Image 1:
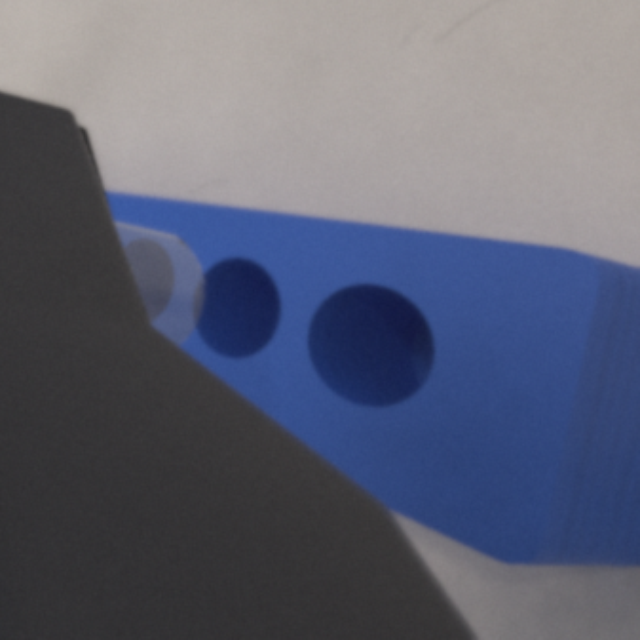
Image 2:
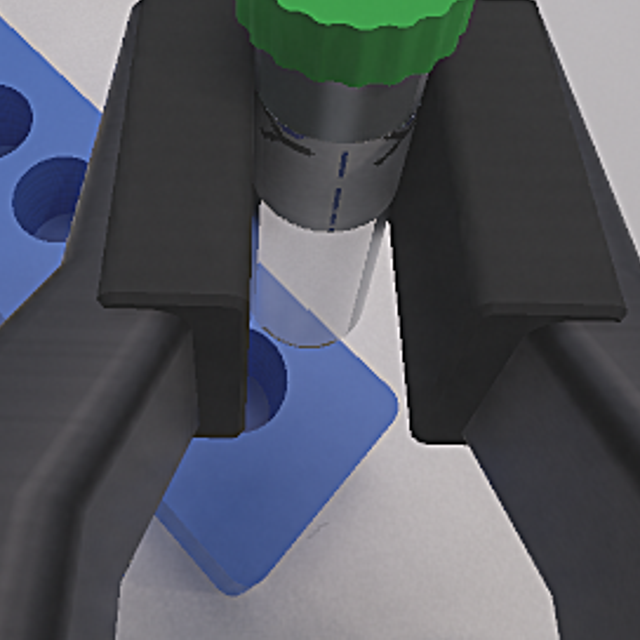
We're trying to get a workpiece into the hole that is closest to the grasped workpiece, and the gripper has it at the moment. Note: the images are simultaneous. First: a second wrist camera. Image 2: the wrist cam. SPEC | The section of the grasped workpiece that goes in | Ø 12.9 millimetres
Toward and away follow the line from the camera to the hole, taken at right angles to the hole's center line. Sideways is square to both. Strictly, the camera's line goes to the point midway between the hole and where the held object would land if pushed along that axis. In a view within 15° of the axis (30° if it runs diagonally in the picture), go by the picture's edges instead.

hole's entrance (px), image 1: [366, 344]
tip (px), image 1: [164, 295]
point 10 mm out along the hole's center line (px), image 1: [312, 335]
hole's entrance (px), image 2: [235, 377]
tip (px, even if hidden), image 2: [305, 295]
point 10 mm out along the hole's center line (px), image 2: [241, 358]
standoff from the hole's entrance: 39 mm
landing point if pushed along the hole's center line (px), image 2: [265, 387]
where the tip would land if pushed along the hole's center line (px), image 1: [404, 336]
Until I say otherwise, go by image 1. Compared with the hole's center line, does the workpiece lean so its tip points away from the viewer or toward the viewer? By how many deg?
toward, 7°
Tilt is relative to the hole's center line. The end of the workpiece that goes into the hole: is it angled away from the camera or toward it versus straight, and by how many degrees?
Toward the camera, 7°
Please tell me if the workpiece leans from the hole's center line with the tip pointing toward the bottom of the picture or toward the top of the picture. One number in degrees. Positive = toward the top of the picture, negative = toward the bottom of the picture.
-2
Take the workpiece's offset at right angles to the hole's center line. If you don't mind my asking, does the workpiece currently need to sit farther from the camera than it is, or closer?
farther
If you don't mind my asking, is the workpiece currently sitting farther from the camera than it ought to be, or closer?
closer
